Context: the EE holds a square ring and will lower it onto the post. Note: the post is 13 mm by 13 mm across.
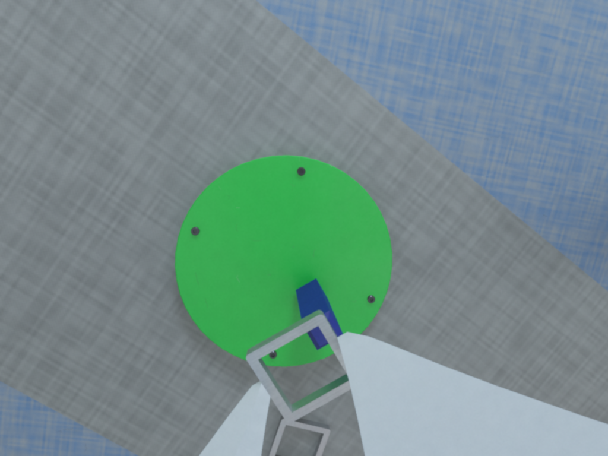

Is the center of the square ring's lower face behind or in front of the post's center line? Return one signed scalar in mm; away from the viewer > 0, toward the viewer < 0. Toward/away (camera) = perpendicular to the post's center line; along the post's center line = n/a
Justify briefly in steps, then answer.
Leading end at (303, 363), post at (324, 332)
Gap along the axis ≈ 14.7 mm
Pushed straight on, it lands at (300, 344)
Its miss has a component of 5.7 px away from the viewer
Scale that way ≈ 2.24 px/mm
Offset = 5.7 / 2.24 = 2.5 mm
Answer: 2.5

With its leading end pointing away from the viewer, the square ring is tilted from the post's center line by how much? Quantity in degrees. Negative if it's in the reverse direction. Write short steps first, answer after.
Leading end at (303, 363)
10 mm back along its center line: (306, 378)
If it were straight, that would be at (306, 378)
The difference has a component of 0.0 px toward the viewer
At about 2.63 px/mm, that's 0.0 / 2.63 = 0.0 mm
Its back end leans asin(0.0 / 10) = 0° that way
Answer: 0
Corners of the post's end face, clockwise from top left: (309, 329), (328, 318), (338, 336), (319, 346)
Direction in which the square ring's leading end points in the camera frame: [-0.08, -0.15, 0.98]
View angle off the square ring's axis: 30°
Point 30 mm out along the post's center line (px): (336, 372)
